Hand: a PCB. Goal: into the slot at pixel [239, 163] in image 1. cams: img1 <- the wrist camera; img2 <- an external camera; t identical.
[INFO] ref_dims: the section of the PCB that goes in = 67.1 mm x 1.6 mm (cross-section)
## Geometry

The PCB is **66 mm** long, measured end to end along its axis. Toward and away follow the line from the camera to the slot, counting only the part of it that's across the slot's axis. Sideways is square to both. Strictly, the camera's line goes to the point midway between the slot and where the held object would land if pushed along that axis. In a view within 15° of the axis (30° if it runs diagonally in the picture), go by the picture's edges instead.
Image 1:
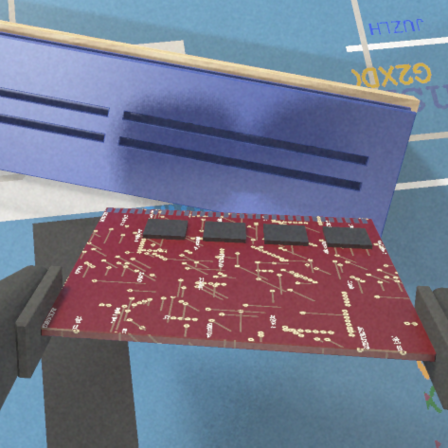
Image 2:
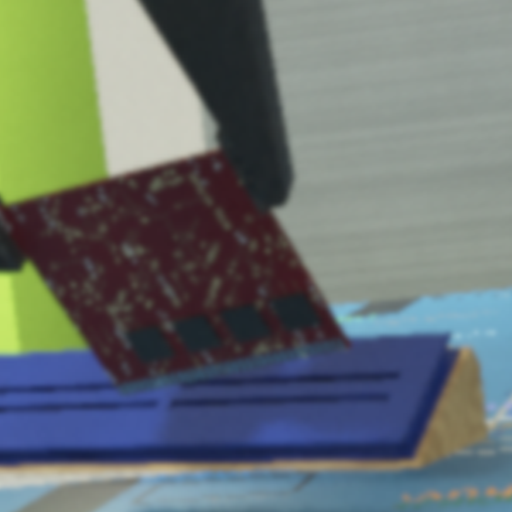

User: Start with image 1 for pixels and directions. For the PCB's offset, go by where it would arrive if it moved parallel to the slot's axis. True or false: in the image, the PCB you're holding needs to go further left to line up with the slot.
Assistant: False
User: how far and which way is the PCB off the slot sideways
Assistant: 2.1 mm left
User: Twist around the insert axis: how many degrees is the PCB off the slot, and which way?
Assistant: 9.8°, counterclockwise
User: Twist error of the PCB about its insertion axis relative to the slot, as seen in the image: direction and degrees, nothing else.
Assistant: counterclockwise 9.8°
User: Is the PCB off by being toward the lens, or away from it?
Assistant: Away from the lens, 8.1 mm.
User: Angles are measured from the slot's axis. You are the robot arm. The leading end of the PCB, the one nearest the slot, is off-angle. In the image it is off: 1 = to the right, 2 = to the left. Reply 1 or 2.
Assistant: 1
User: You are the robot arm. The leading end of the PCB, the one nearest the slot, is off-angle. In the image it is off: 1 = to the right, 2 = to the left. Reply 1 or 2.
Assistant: 1
